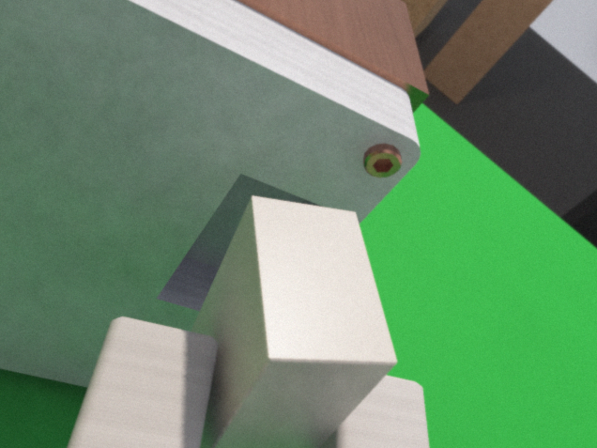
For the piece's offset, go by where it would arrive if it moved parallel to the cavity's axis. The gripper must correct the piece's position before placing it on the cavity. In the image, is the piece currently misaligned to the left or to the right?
To the right

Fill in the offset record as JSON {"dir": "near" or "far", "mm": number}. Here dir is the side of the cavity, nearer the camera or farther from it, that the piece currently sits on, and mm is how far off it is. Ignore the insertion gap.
{"dir": "near", "mm": 13}

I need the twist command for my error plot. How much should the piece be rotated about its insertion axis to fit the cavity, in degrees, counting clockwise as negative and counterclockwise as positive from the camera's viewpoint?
-8.2°

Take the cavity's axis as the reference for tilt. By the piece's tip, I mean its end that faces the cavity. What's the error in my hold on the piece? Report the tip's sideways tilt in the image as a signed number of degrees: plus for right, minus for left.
-9.1°
